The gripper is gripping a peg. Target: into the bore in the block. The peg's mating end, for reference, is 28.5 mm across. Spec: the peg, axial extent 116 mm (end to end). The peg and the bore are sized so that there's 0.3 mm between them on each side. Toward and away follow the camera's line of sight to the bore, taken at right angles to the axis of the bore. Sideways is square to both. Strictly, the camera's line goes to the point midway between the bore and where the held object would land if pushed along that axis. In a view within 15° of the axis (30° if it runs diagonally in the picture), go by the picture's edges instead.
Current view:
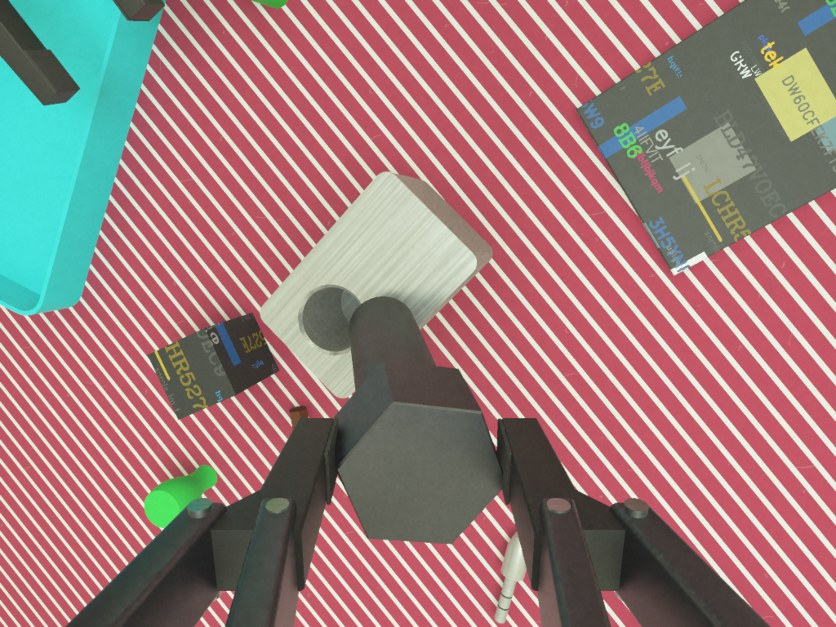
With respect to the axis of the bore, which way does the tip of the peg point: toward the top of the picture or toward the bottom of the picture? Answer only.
Up
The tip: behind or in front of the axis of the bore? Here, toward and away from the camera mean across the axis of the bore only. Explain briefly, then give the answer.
Tip at x=382, y=328, bore at x=331, y=320
Gap along the axis ≈ 5.6 mm
Pushed straight in, it lands at x=386, y=326
Its miss has a component of 44.6 px toward the viewer
Scale that way ≈ 2.14 px/mm
Offset = 44.6 / 2.14 = 20.8 mm
Answer: In front
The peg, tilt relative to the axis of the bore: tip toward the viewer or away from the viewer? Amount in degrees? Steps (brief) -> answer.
Tip at x=382, y=328
50 mm back along its center line: x=395, y=373
If it were straight, that would be at x=342, y=355
The difference has a component of 33.3 px toward the viewer
At about 2.7 px/mm, that's 33.3 / 2.7 = 12.3 mm
Its back end leans asin(12.3 / 50) = 14° that way, so its tip points away from the viewer
Answer: Away, 14°
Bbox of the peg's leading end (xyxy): [348, 296, 415, 360]
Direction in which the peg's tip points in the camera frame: [-0.14, -0.29, 0.95]
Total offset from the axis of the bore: 25.0 mm
